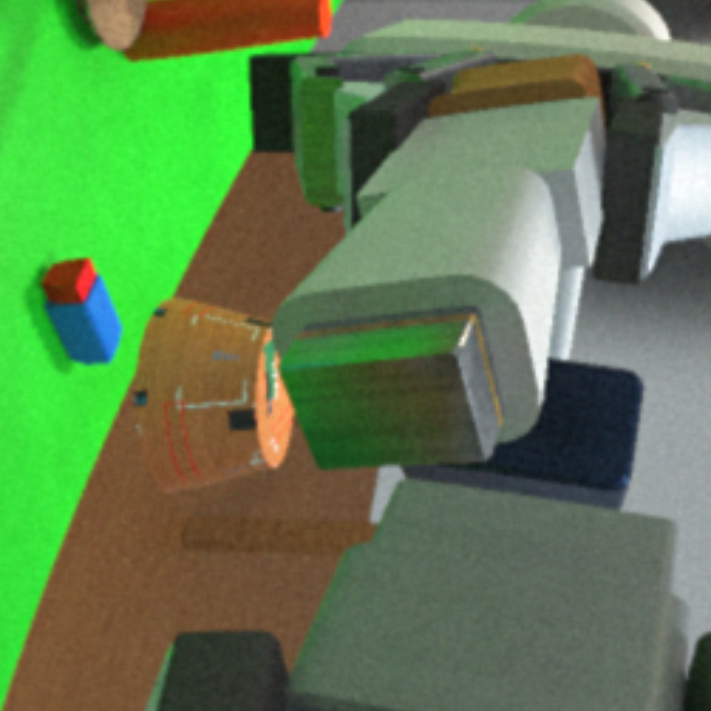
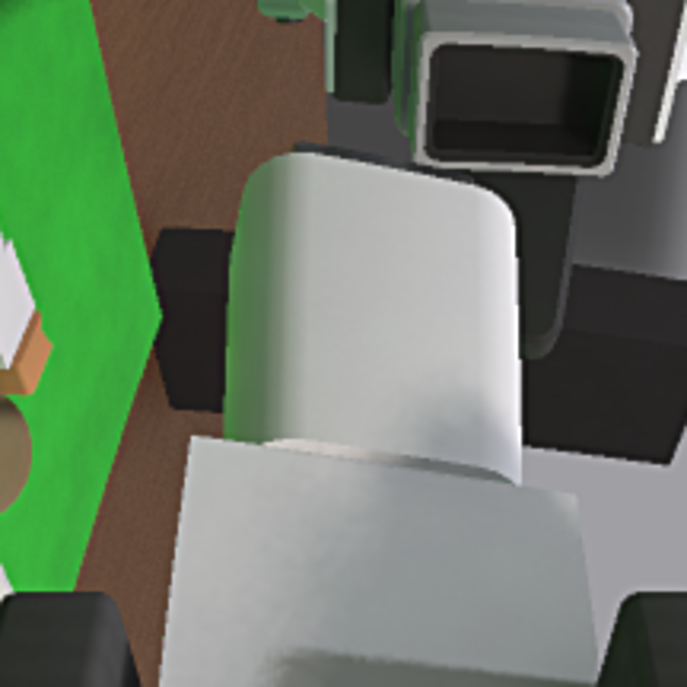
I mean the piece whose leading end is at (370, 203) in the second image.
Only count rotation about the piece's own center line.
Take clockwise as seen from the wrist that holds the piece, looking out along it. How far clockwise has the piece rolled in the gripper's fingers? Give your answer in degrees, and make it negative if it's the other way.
13
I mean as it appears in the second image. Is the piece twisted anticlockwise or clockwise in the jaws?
clockwise
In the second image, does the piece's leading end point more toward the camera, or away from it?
away
